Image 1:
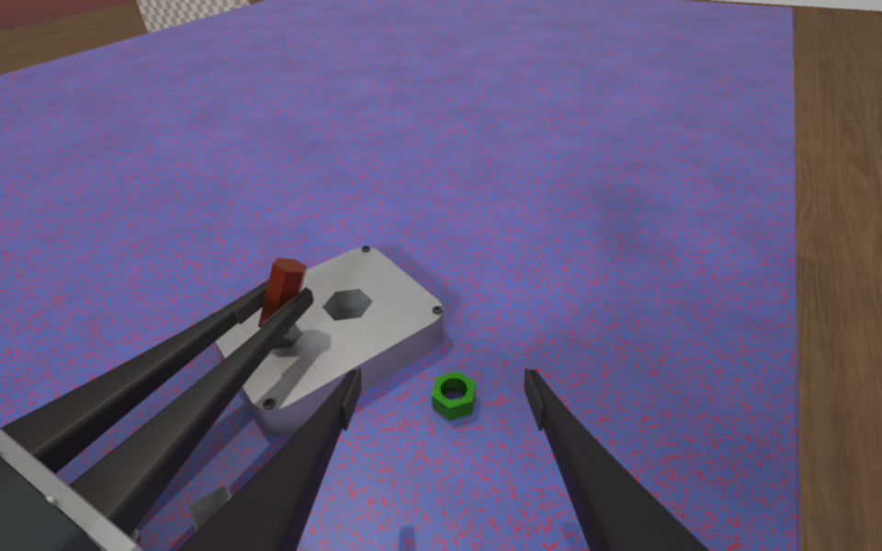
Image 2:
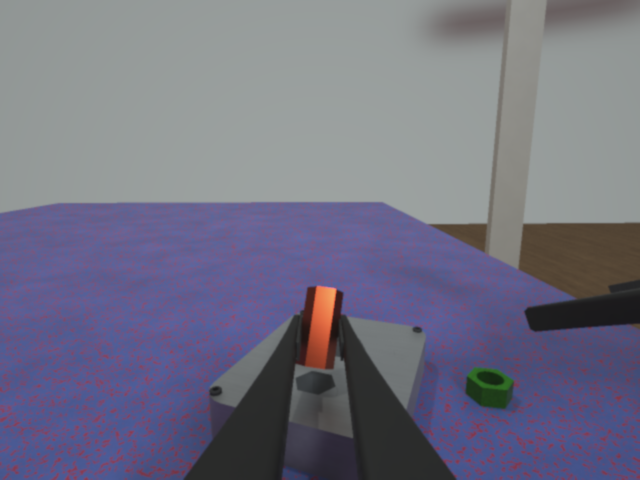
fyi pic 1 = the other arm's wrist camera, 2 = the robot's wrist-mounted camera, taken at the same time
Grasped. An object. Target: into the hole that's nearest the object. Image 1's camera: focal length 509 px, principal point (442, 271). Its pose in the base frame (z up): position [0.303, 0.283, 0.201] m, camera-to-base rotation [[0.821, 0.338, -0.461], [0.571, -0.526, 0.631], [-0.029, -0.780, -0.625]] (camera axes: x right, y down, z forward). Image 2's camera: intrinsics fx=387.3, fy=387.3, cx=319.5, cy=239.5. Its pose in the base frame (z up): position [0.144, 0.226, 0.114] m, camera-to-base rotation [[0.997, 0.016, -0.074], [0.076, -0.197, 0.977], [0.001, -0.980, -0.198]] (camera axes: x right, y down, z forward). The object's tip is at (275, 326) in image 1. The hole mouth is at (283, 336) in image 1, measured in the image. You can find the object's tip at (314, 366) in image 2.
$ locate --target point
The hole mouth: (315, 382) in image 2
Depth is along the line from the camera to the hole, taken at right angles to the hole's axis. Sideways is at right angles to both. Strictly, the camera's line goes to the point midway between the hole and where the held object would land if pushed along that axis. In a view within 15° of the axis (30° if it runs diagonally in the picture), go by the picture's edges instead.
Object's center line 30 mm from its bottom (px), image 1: (288, 272)
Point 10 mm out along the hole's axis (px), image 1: (278, 321)
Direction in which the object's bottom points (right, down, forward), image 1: [-0.32, 0.89, 0.32]
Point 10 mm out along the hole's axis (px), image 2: (315, 361)
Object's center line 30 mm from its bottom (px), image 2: (324, 297)
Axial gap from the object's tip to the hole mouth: 8.9 mm
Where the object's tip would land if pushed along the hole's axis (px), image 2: (314, 385)
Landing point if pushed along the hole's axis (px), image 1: (279, 339)
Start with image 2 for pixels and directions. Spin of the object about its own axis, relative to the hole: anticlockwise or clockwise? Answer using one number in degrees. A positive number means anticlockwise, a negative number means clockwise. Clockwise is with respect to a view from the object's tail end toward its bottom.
21
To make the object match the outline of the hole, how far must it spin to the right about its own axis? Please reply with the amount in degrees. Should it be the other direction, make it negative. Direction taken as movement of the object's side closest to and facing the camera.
-21
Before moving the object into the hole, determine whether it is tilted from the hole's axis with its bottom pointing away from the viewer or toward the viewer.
Toward
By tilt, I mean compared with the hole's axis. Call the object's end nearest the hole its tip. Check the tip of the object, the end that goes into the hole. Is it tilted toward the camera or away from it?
Toward the camera
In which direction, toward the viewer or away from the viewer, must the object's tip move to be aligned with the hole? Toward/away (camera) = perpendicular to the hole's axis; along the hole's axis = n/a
Away
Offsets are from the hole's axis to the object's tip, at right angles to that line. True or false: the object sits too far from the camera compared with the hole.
False
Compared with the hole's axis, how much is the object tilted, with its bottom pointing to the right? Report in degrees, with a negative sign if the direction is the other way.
-9
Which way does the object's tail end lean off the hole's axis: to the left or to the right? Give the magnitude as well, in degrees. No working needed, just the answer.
Right, 9 deg
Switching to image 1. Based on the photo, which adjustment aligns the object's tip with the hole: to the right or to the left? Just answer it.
Right
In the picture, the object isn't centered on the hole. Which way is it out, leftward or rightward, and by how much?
Leftward, 2.3 mm
